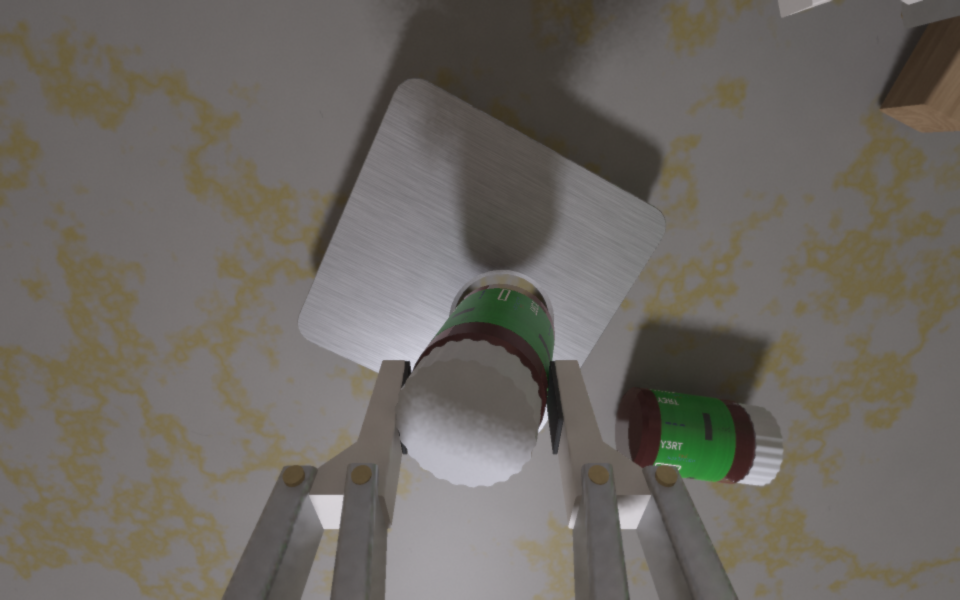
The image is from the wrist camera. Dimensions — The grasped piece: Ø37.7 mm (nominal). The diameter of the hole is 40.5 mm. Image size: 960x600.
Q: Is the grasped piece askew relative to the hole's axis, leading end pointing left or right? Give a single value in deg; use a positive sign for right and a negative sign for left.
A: 12
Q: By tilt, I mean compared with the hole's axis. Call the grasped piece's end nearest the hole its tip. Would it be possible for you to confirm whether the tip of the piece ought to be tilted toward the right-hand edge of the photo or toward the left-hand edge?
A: It ought to be tilted toward the left-hand edge.
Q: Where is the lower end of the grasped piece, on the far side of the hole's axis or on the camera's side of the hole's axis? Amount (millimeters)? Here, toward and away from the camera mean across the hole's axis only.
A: camera's side, 5.8 mm
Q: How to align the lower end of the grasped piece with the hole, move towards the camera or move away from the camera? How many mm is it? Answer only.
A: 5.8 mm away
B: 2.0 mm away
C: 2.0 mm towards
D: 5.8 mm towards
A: A
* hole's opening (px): (501, 321)
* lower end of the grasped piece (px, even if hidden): (503, 332)
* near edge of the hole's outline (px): (495, 275)
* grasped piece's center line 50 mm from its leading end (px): (474, 400)
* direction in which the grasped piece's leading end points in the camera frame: [0.20, -0.31, 0.93]
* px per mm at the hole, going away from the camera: 2.2
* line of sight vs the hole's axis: 20°
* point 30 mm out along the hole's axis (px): (505, 348)
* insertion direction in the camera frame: [0.00, -0.29, 0.96]
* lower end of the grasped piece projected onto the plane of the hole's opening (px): (499, 308)
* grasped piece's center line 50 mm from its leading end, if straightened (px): (511, 398)
